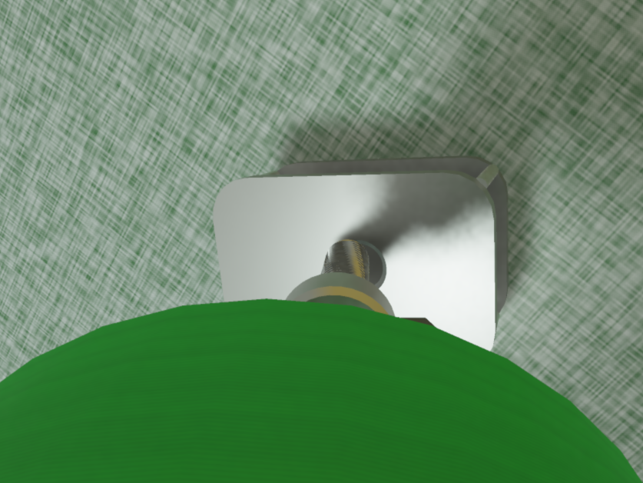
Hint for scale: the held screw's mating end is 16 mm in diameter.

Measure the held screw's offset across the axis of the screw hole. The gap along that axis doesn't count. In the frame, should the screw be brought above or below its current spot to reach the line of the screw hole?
Below
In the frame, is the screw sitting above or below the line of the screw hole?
Above
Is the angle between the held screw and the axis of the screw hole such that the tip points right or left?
Left
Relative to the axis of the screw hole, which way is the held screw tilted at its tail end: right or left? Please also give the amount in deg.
Right, 17 deg
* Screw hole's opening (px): (359, 267)
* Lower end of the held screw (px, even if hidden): (347, 259)
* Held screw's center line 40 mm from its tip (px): (341, 297)
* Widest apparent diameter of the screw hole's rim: 46 px
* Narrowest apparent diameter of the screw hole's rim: 42 px
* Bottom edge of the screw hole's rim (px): (359, 289)
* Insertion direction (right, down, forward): [0.30, -0.28, 0.91]
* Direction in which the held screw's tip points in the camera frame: [0.00, -0.29, 0.96]
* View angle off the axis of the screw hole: 25 deg
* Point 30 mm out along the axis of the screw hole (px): (328, 294)
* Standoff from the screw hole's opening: 2.3 mm
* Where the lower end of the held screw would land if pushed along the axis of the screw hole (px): (349, 258)
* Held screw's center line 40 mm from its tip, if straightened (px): (302, 296)
